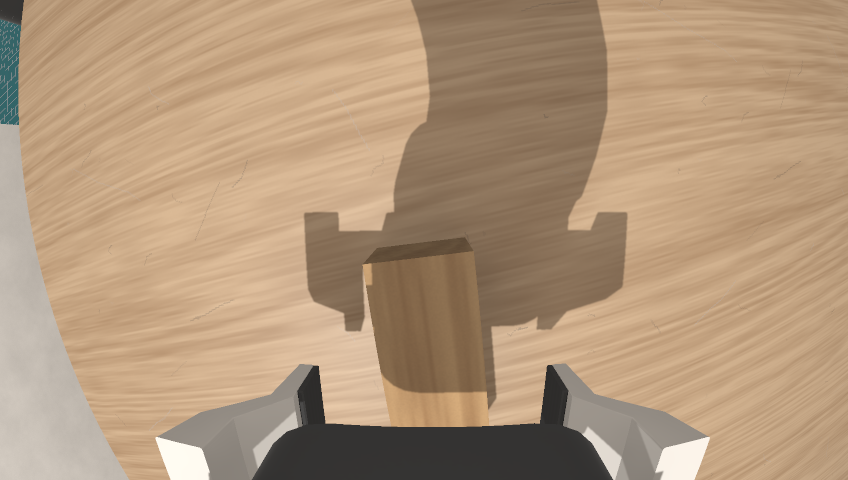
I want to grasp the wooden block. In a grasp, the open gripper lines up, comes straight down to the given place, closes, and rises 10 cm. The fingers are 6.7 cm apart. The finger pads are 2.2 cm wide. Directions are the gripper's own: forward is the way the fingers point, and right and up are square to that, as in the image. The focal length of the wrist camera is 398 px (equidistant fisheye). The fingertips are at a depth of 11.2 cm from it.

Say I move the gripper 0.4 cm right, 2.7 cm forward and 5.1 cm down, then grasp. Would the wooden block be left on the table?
Yes.

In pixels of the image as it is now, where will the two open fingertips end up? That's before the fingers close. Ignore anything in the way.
(362, 467) and (523, 465)
